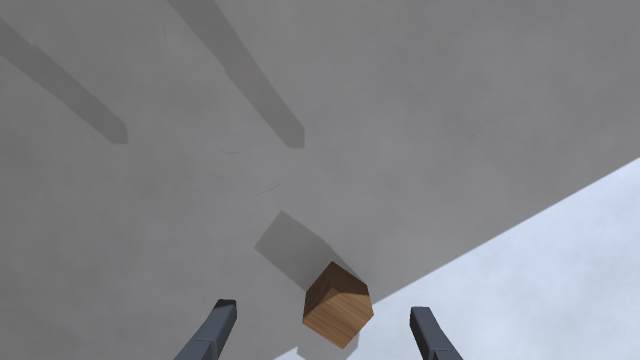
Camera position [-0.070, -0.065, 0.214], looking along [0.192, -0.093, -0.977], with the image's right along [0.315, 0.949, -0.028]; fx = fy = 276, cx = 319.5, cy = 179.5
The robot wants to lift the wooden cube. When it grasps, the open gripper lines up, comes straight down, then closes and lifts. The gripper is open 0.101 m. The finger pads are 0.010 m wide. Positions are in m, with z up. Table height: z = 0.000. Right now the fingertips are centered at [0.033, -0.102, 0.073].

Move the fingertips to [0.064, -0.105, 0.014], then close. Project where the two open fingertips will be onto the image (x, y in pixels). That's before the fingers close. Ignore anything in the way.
[270, 294] and [394, 298]

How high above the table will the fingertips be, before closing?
0.014 m

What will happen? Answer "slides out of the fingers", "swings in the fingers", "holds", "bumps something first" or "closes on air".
holds

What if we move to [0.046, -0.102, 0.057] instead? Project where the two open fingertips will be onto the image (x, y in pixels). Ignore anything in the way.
[252, 308] and [407, 314]

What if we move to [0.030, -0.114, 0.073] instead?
[215, 310] and [386, 317]

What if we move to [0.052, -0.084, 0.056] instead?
[280, 309] and [435, 315]

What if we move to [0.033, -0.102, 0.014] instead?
[260, 260] and [388, 264]

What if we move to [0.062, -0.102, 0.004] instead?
[275, 283] and [394, 287]

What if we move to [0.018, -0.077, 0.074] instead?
[265, 276] and [445, 282]

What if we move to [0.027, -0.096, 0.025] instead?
[261, 257] and [396, 262]

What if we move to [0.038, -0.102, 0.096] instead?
[225, 346] and [425, 354]
